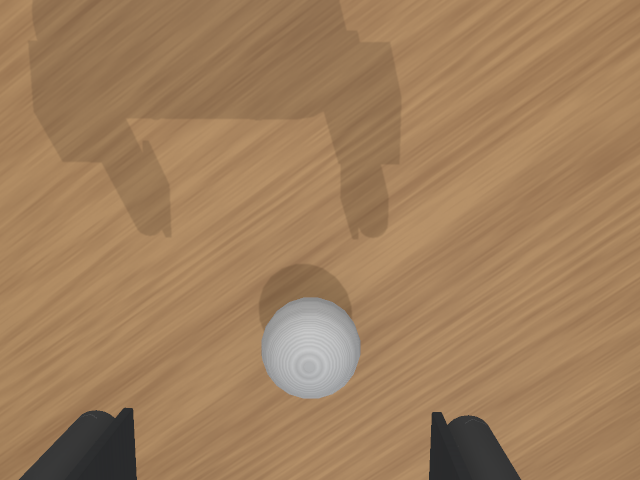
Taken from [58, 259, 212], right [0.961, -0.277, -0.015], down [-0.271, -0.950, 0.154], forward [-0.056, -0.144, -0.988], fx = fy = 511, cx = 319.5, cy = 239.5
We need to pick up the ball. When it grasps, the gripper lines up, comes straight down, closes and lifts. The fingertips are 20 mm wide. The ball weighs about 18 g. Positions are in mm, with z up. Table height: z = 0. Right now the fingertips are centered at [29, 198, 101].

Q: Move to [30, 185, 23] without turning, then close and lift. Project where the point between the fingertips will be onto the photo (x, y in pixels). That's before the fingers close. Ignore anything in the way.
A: [311, 366]

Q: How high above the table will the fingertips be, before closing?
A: 23 mm

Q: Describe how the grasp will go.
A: It's held firmly, and lifts cleanly.
